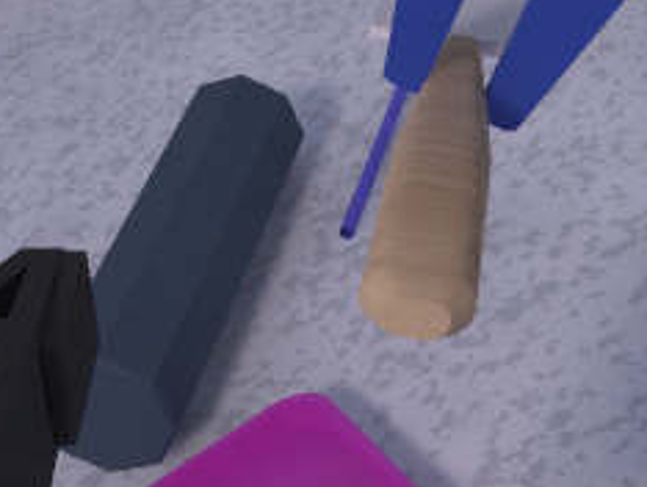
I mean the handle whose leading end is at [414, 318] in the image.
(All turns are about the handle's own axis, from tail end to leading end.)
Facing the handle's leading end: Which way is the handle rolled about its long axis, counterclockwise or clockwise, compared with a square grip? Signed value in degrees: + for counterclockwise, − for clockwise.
16
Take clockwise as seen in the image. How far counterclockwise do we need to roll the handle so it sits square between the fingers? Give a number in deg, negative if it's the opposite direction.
-16
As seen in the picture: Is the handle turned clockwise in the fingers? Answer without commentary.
no
